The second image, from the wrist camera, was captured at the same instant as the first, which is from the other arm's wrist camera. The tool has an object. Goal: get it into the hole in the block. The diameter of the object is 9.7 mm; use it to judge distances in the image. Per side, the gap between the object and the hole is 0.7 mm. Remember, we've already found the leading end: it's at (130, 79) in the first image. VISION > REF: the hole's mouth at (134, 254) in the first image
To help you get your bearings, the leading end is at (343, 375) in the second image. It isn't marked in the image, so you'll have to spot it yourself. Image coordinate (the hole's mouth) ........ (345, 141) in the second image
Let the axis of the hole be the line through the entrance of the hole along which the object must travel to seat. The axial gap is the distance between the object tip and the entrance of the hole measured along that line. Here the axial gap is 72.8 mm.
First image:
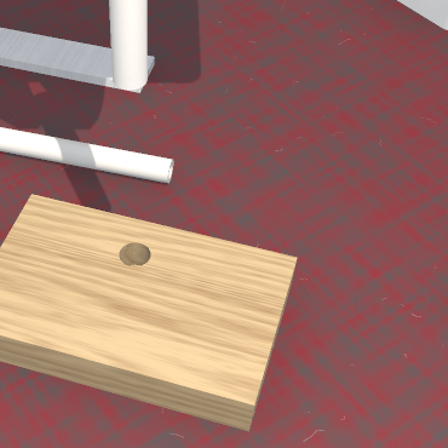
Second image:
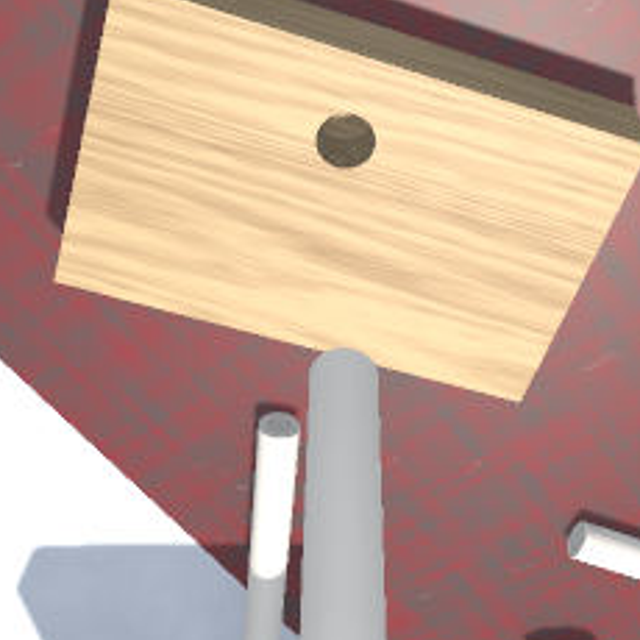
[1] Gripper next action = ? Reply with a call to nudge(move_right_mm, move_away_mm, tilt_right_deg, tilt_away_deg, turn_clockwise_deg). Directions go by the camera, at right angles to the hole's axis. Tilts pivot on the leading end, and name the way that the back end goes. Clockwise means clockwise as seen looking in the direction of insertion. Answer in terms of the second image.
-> nudge(0.3, 0.3, 0, 0, 0)
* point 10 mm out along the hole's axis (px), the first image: (134, 234)
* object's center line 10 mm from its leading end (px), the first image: (129, 47)
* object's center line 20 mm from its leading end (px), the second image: (343, 468)
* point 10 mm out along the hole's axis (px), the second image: (345, 167)
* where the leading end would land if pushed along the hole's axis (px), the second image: (343, 139)
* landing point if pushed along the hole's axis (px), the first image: (134, 253)
